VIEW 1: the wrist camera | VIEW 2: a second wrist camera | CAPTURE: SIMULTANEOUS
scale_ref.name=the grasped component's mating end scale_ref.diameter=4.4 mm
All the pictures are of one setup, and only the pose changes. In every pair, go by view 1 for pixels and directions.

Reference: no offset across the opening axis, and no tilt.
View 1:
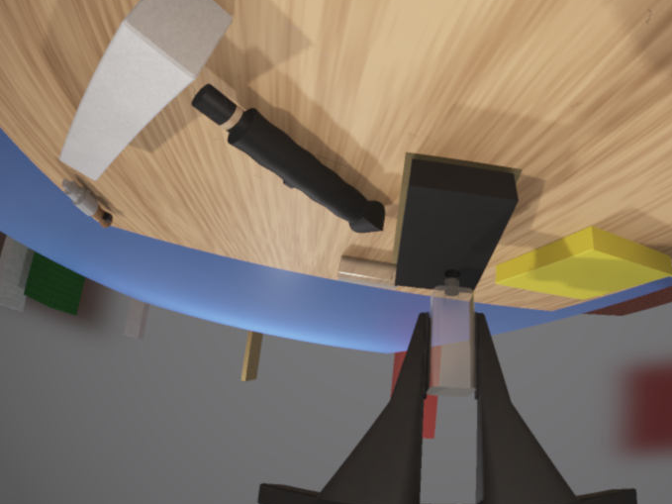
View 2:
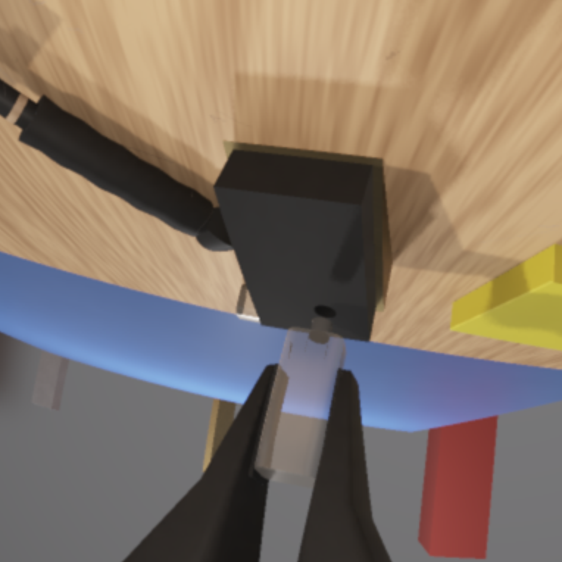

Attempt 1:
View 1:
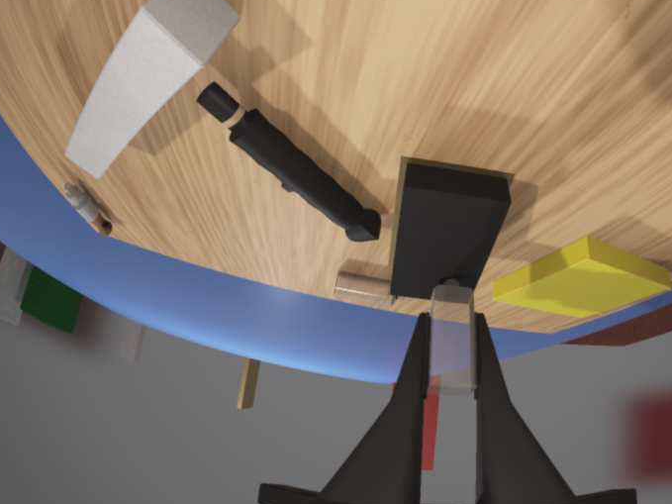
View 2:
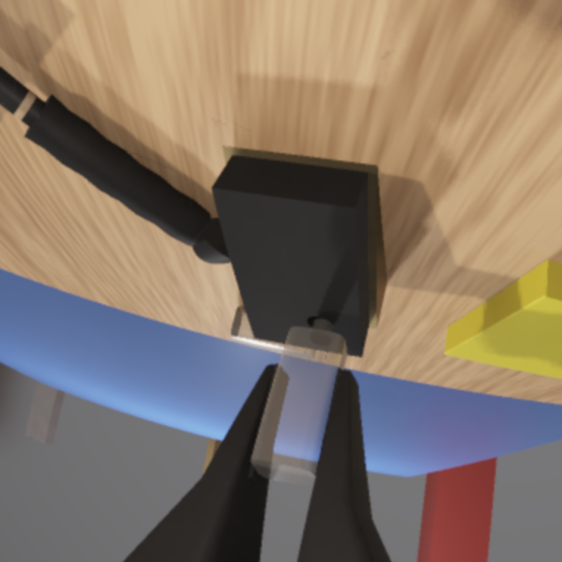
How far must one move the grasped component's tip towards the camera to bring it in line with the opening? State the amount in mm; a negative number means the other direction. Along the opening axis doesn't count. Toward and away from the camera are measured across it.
0
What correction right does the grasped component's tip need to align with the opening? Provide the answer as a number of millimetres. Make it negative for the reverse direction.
-2
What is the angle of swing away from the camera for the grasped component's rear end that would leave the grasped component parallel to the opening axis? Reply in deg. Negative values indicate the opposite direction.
0
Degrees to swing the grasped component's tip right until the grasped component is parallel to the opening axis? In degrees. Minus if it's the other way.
0

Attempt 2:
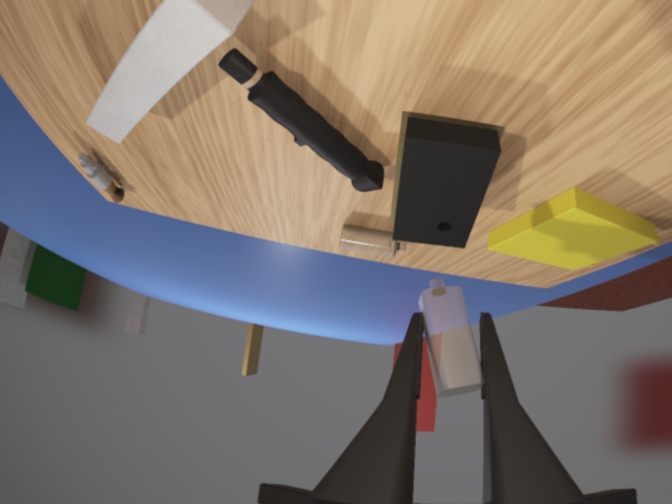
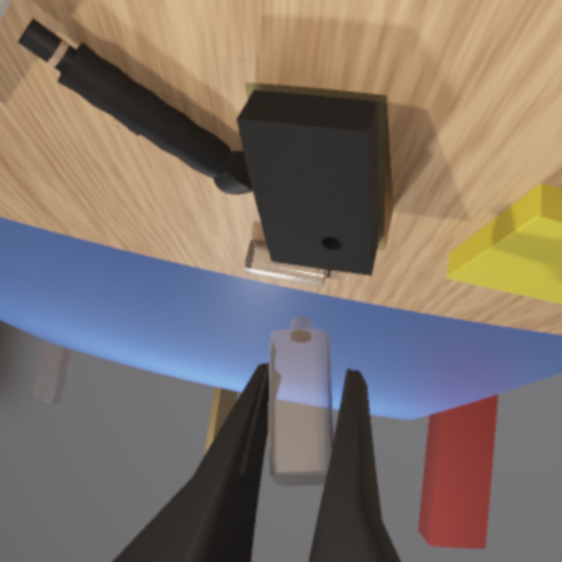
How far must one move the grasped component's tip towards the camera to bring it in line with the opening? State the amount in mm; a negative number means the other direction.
0
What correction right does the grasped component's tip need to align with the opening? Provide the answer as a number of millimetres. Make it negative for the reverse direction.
+2
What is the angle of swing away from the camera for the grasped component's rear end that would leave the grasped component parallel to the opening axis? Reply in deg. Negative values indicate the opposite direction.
-2
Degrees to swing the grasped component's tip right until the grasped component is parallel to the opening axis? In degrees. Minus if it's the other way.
+13

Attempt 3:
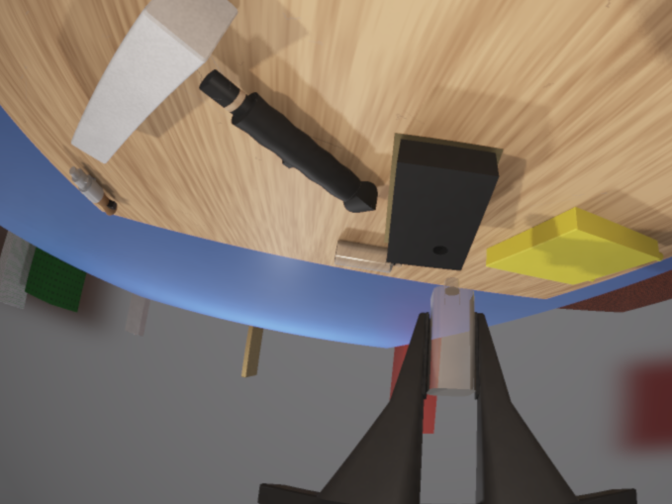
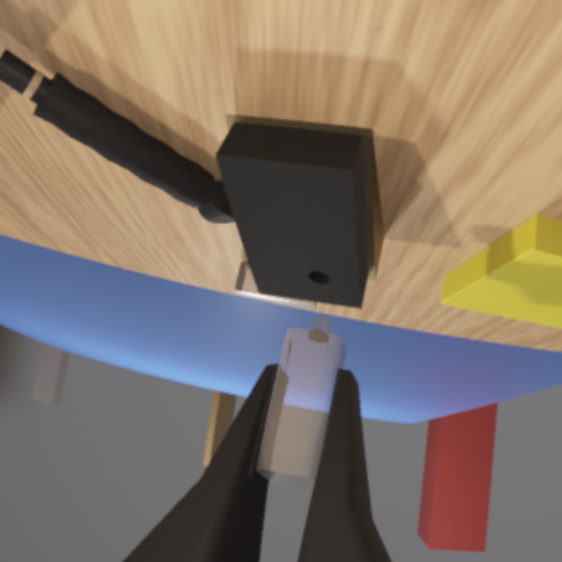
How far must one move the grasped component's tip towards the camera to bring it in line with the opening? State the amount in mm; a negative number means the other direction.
-1
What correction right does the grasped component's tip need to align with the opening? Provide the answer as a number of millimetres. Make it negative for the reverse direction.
-4
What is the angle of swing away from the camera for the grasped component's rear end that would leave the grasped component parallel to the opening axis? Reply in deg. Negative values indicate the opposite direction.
-2
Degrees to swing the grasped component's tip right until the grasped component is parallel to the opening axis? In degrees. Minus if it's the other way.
0
